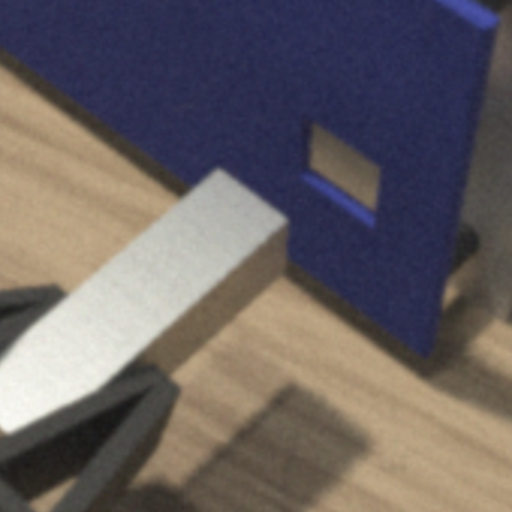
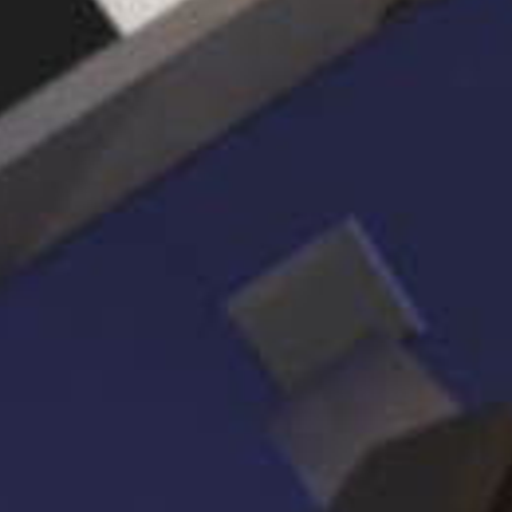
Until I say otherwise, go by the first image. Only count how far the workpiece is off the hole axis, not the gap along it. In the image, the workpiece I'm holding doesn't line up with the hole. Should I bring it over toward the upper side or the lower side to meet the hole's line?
lower
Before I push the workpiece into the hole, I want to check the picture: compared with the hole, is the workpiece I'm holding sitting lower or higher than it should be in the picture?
higher
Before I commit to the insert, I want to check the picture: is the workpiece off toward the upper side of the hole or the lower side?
It's off toward the upper side in the picture.
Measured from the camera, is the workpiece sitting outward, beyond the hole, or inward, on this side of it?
Inward
